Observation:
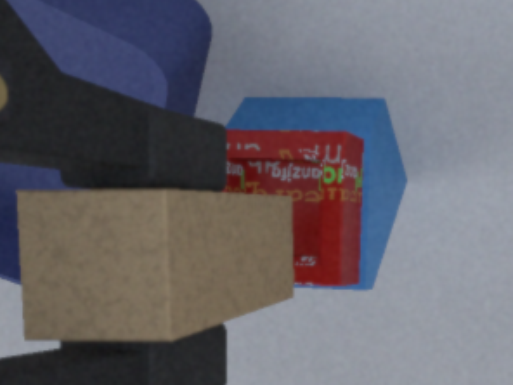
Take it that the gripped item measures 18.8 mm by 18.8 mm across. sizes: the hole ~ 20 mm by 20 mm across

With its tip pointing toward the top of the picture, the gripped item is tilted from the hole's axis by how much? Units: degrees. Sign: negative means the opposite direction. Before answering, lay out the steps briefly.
Tip at (243, 247)
30 mm back along its center line: (141, 259)
If it were straight, that would be at (123, 247)
The difference has a component of 11.6 px toward the bottom of the picture
At about 7.2 px/mm, that's 11.6 / 7.2 = 1.6 mm
Its rear end leans asin(1.6 / 30) = 3° that way, so its tip points toward the top of the picture
Answer: 3
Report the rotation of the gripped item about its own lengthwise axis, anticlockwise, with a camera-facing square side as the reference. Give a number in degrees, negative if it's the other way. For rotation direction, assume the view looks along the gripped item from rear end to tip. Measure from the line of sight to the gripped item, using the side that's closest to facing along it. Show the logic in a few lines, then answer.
Across its tip, its midline runs from (242, 196) to (245, 297)
Square to the camera, that would run from (236, 196) to (251, 296)
So it's rolled about 7° clockwise
Answer: -7
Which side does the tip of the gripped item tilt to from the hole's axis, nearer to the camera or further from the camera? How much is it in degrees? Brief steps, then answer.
If it were straight, the gripped item would be seen about 31° from end-on
It's seen about 26° from end-on
Its rear end leans 31 - 26 = 5° nearer to the camera, so its tip points further from the camera
Answer: 5° further
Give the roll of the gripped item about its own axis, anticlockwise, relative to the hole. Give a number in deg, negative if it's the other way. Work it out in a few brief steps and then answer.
Across its tip, its midline runs from (242, 196) to (245, 297)
Matched to the hole, that would run from (243, 196) to (243, 297)
So it's rolled about 2° anticlockwise
Answer: 2
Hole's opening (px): (268, 206)
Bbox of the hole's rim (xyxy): [220, 156, 317, 257]
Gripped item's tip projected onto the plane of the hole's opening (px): (270, 247)
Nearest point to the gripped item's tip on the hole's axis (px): (241, 203)
